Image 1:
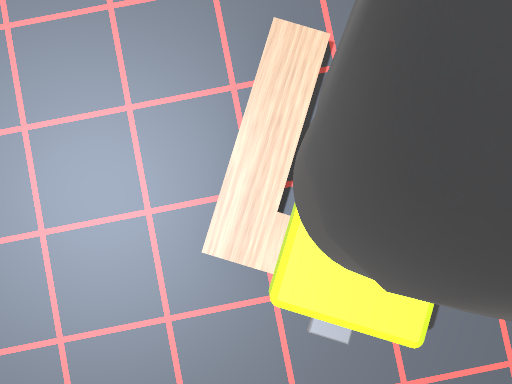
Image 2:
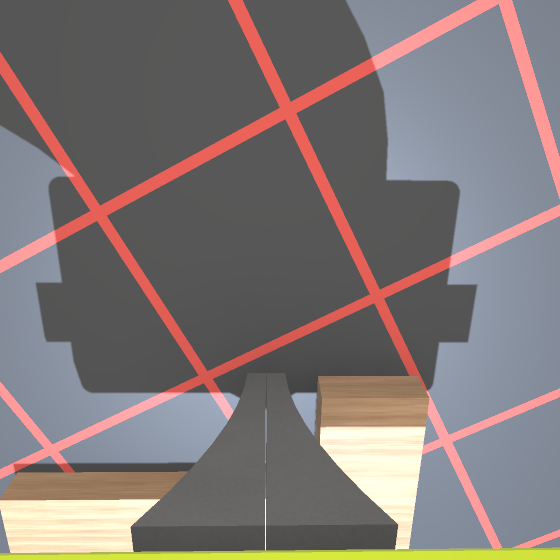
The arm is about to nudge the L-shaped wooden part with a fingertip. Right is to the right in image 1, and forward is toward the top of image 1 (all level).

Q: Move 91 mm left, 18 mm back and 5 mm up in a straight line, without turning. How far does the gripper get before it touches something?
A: About 21 mm
